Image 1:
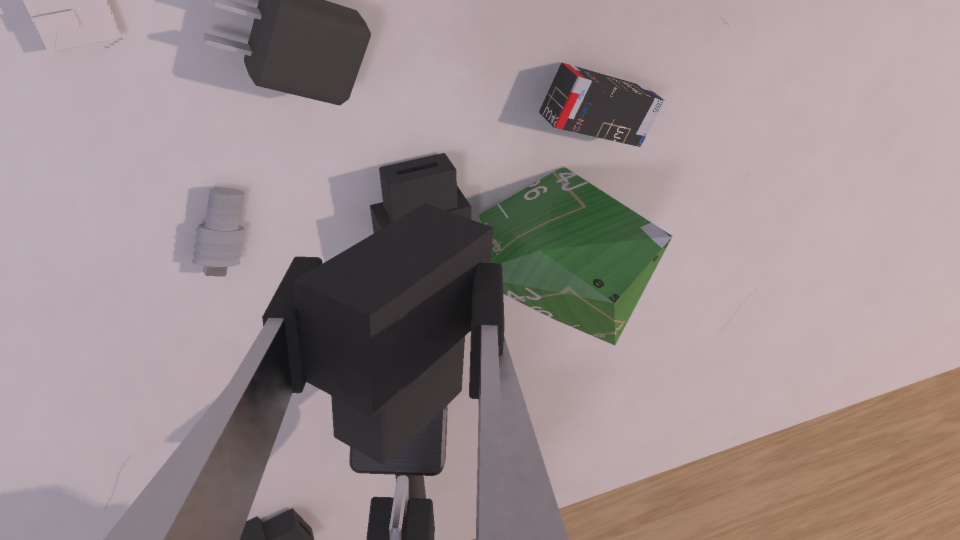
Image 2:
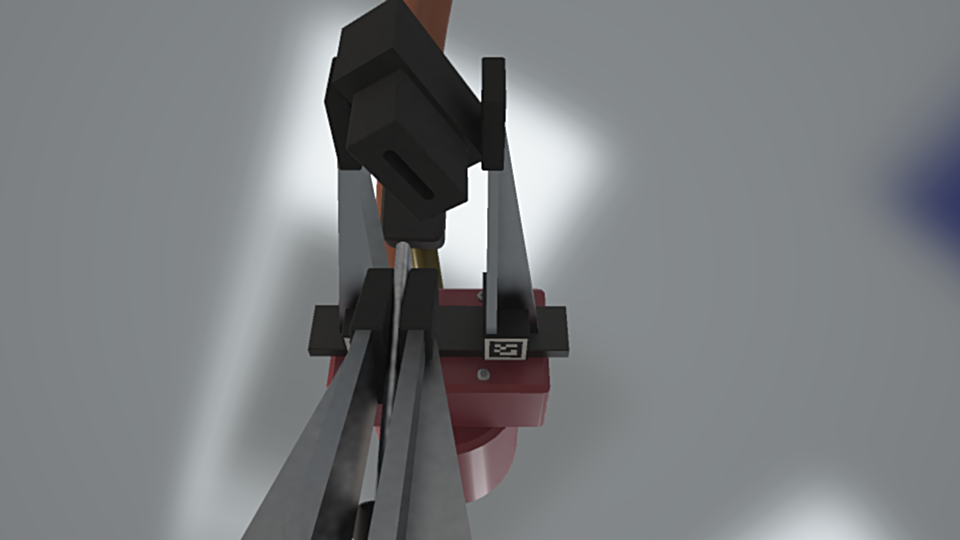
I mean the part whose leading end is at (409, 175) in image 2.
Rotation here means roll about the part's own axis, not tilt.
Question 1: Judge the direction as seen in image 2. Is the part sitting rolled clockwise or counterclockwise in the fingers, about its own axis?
Counterclockwise
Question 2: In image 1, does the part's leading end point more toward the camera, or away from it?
Away
